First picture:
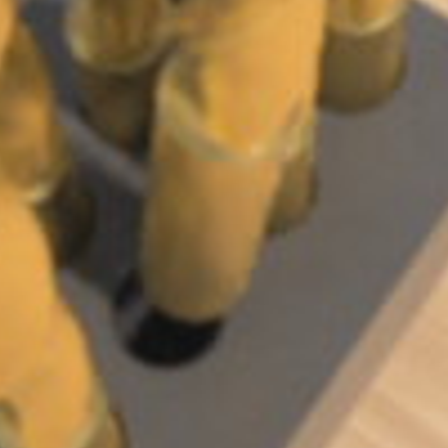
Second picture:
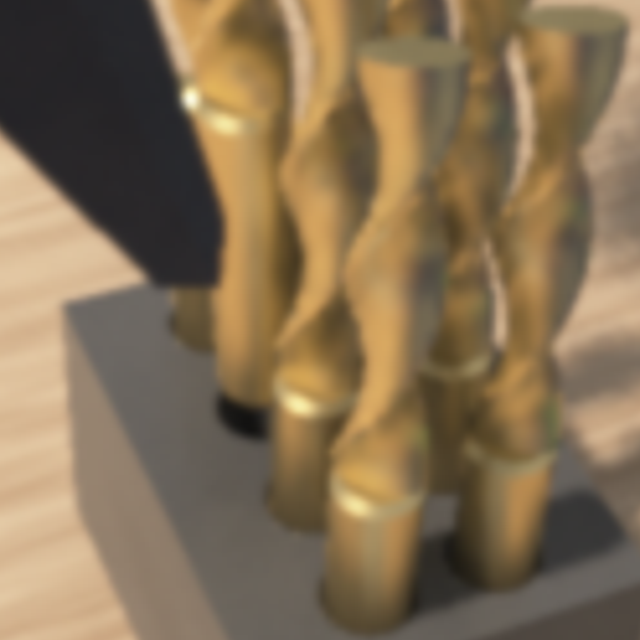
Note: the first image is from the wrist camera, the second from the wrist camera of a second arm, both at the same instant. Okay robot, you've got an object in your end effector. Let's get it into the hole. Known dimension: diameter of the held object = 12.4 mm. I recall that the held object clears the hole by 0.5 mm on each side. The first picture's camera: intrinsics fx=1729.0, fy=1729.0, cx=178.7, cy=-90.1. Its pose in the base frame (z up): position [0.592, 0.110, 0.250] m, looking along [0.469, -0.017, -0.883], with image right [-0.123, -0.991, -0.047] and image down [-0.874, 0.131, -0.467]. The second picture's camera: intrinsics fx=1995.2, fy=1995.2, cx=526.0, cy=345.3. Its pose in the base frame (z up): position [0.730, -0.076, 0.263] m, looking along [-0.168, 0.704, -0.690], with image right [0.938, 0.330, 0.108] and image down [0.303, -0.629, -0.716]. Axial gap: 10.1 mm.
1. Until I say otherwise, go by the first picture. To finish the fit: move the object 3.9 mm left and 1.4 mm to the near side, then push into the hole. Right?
Not yet. Swing the object's upper end 5° left, pivoting on its leading end. Then make that move, and guide it straight in.
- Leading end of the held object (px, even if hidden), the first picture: (193, 268)
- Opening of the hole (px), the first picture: (166, 309)
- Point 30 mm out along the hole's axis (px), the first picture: (150, 232)
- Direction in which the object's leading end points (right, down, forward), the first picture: [-0.05, 0.46, 0.88]
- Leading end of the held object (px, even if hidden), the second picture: (262, 377)
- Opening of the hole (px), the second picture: (262, 405)
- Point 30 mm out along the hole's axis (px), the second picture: (266, 254)
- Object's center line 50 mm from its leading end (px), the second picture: (246, 119)
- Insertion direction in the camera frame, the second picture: [-0.11, 0.72, 0.69]
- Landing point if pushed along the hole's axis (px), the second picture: (261, 426)
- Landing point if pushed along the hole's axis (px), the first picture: (196, 292)
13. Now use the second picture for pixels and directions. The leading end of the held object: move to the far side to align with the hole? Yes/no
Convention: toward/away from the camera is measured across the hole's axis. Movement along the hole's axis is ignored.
Yes
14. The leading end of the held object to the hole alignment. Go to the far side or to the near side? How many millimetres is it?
Far side, 4.2 mm
